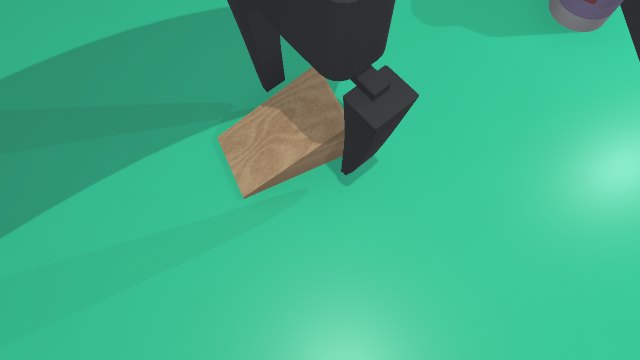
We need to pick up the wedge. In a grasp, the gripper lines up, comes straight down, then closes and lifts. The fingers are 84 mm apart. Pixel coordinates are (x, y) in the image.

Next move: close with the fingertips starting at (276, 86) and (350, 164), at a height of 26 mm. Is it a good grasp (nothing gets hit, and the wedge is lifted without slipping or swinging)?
Yes
